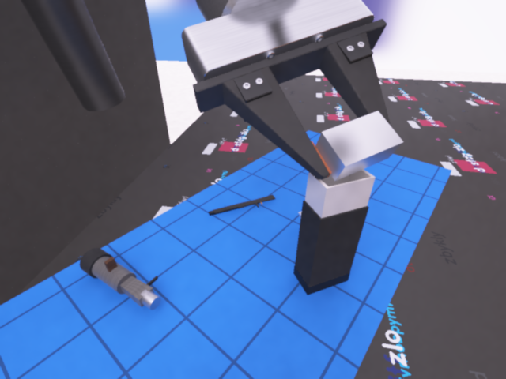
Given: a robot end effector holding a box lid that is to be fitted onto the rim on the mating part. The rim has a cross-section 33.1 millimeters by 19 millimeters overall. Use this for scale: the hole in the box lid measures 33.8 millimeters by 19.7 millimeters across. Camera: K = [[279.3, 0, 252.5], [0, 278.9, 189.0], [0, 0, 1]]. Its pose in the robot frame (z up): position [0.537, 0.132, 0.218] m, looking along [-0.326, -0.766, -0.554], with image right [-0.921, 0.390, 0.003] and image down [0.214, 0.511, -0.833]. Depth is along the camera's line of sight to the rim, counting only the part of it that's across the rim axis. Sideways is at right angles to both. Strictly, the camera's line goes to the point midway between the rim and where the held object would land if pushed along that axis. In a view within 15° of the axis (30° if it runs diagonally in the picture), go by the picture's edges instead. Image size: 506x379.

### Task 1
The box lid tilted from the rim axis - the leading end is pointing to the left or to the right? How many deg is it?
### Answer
13 deg left

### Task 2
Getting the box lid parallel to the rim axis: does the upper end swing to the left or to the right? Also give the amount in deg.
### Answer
13 deg left

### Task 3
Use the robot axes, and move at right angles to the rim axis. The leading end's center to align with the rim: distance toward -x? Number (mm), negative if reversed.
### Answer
-5

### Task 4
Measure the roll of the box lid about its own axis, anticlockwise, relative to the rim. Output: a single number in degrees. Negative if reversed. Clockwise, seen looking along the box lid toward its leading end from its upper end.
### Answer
5

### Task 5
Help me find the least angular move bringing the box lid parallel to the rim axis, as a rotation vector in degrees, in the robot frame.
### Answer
[30, -9, 0]

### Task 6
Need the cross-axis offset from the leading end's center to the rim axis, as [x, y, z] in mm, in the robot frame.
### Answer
[5.4, 1.6, 0.0]

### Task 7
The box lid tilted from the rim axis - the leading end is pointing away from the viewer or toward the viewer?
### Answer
away

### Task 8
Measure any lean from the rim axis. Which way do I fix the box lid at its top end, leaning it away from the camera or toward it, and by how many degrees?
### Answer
Away from the camera, 29°

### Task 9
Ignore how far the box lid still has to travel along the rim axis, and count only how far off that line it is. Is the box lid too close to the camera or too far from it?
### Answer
Too far

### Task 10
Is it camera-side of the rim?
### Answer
No.

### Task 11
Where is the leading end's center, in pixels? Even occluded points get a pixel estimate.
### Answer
x=351, y=153

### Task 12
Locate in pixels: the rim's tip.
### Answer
x=341, y=174

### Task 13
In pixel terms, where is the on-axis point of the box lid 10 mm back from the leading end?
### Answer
x=357, y=144

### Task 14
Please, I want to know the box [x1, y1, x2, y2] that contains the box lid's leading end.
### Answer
[313, 129, 388, 181]

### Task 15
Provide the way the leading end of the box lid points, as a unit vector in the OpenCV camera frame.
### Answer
[-0.05, 0.43, 0.90]

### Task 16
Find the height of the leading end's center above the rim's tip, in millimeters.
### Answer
12

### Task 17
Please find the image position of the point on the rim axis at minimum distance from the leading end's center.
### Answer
x=345, y=156

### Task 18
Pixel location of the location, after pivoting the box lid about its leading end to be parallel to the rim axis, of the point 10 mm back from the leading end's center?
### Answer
x=354, y=137

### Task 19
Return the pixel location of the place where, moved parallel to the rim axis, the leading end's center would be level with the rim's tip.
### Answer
x=347, y=171
